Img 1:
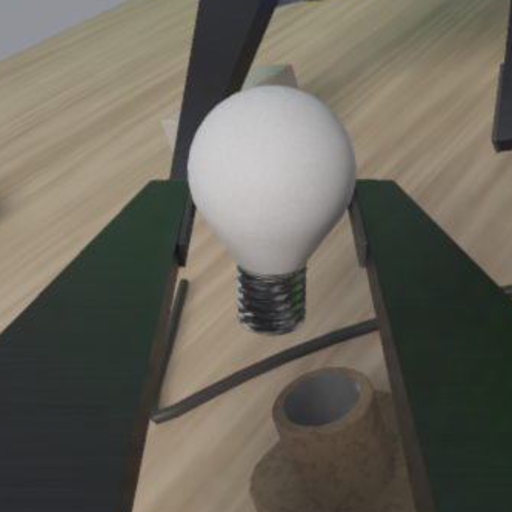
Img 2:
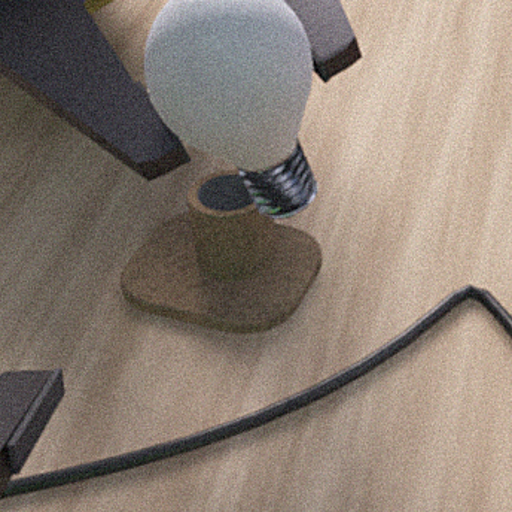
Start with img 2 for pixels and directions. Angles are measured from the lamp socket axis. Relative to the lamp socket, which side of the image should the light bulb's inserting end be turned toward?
Left
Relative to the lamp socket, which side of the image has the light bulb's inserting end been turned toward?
Right
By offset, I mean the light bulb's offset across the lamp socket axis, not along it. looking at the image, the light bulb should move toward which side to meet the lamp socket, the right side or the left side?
the left side
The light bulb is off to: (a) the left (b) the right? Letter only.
b
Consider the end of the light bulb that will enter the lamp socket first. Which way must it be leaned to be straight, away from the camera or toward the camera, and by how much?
Toward the camera, 4.6°
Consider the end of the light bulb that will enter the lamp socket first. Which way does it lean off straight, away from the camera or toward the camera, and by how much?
Away from the camera, 4.6°
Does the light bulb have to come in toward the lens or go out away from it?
out
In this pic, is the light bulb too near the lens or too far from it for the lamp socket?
Too near
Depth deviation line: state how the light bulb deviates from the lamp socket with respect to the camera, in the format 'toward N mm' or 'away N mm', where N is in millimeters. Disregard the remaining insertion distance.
toward 15.9 mm
